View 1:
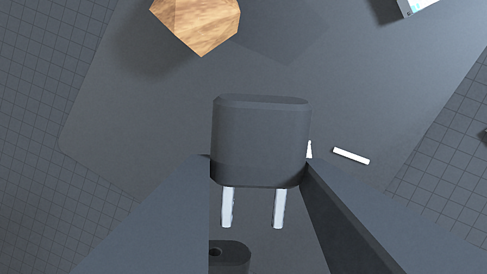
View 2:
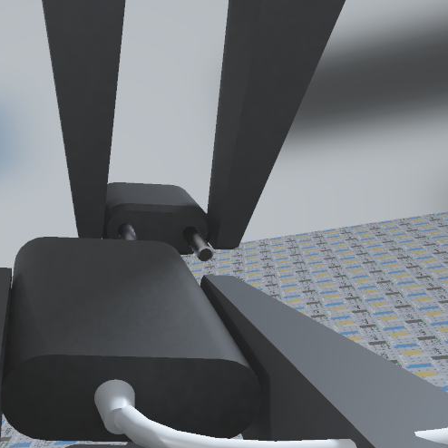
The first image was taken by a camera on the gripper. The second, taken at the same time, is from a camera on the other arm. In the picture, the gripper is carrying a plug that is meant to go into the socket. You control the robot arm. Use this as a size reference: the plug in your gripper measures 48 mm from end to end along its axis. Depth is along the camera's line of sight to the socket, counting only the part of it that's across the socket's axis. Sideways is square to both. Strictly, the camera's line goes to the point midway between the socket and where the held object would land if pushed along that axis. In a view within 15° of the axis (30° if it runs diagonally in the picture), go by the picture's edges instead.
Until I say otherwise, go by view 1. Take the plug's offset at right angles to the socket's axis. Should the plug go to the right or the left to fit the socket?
It should go to the left.

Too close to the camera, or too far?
Too far.

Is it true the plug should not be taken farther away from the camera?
Yes
